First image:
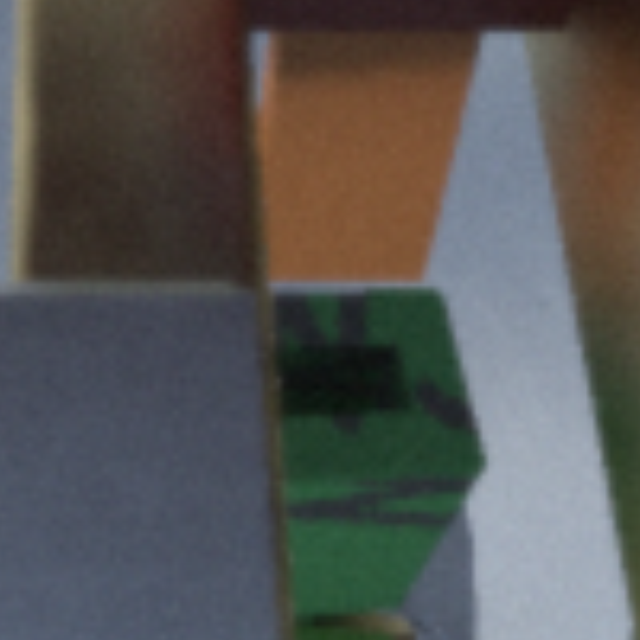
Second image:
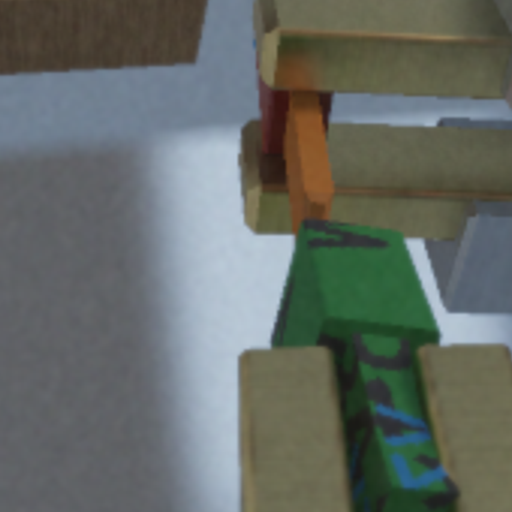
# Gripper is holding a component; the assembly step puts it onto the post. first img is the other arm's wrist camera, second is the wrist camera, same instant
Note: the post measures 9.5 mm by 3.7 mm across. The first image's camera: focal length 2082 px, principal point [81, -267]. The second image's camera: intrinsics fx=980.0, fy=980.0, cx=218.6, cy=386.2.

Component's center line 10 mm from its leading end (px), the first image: [287, 456]
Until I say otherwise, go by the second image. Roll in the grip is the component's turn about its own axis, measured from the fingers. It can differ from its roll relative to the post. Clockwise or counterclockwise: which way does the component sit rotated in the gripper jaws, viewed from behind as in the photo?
Clockwise
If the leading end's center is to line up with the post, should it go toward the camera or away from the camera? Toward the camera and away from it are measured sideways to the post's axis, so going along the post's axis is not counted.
Toward
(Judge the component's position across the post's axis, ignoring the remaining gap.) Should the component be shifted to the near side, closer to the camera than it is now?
Yes
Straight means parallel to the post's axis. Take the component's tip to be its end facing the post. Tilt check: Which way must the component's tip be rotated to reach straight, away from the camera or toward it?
The tip must be rotated 7° toward the camera.
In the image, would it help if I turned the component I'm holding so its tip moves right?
Yes
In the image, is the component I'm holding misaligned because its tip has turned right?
No
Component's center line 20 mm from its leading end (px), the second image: [359, 393]
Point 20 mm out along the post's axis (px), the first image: [305, 419]
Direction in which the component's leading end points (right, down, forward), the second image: [-0.04, -0.61, 0.79]
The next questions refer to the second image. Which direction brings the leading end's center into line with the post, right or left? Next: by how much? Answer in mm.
Left, 1.3 mm
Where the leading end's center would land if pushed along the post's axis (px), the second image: [325, 230]
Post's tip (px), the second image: [314, 227]
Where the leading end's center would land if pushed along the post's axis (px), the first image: [340, 283]
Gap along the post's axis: 11.7 mm
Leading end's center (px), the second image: [333, 289]
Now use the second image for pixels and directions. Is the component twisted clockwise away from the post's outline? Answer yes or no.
Yes
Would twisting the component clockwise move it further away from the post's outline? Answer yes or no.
Yes
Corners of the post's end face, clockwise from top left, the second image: [311, 202], [326, 203], [317, 252], [303, 251]
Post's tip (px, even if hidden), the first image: [333, 259]
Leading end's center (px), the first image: [322, 380]
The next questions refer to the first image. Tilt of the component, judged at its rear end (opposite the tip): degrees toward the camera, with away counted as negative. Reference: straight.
3°
